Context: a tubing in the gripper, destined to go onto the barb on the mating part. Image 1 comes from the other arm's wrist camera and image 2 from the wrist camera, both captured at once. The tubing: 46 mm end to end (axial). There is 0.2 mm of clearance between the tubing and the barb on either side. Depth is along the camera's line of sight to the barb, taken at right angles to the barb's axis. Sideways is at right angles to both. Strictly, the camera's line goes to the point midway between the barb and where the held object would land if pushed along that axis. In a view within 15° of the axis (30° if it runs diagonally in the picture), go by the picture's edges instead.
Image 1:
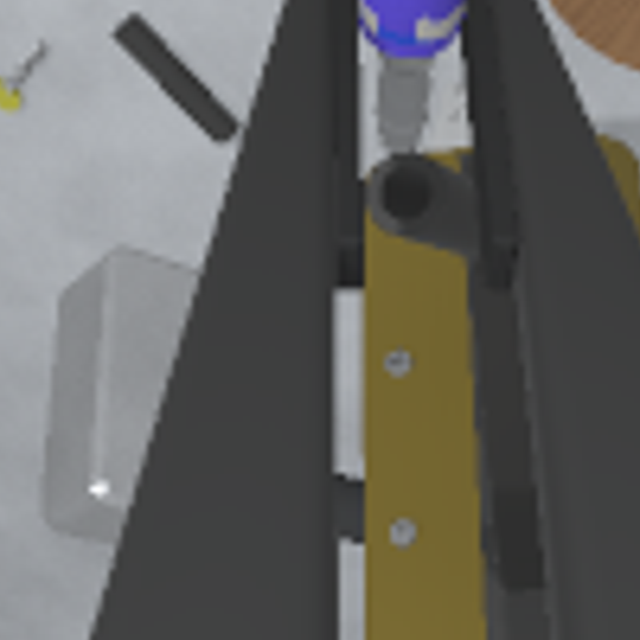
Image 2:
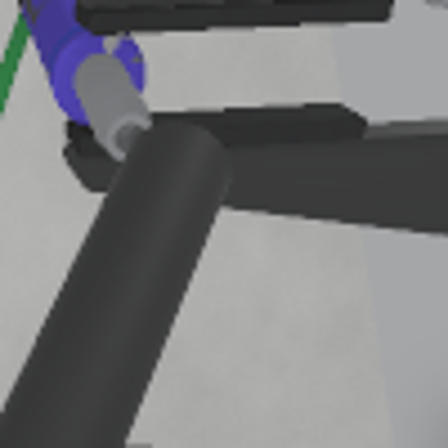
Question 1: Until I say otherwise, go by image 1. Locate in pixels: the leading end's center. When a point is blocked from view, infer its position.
(405, 193)
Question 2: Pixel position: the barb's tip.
(399, 137)
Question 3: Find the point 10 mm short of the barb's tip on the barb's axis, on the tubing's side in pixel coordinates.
(396, 185)
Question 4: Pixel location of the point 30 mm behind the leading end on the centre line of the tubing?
(469, 219)
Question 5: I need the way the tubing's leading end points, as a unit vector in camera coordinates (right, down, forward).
[-0.33, -0.27, -0.90]
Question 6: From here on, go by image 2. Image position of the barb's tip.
(129, 138)
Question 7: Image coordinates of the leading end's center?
(178, 166)
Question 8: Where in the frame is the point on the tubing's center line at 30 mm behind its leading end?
(74, 402)
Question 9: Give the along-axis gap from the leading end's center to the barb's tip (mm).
6 mm
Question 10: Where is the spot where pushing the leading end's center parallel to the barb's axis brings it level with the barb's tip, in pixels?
(167, 146)
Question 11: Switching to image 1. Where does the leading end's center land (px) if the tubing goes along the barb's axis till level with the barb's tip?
(408, 165)
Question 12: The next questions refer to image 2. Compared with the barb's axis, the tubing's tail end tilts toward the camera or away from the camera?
Away
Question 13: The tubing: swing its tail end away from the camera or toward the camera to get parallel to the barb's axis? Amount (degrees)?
Toward, 4°
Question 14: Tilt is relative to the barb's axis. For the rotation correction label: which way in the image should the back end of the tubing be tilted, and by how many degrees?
Right, 30°
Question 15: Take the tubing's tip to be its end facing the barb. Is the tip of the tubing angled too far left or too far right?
Too far right
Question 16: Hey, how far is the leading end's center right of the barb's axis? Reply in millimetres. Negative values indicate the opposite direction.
+3
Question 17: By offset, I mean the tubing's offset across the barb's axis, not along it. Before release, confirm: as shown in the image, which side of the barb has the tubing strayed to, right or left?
Right
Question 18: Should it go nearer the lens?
Yes
